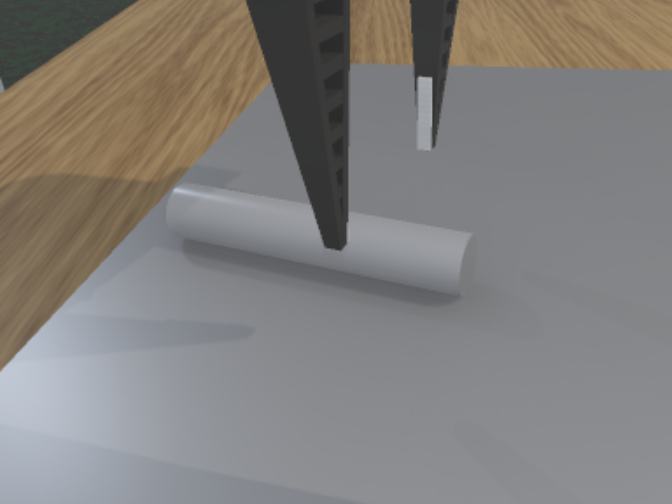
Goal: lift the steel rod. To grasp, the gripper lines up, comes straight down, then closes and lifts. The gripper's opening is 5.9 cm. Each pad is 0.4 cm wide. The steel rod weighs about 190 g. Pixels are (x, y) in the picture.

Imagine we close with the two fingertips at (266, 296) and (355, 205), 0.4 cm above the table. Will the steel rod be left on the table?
No
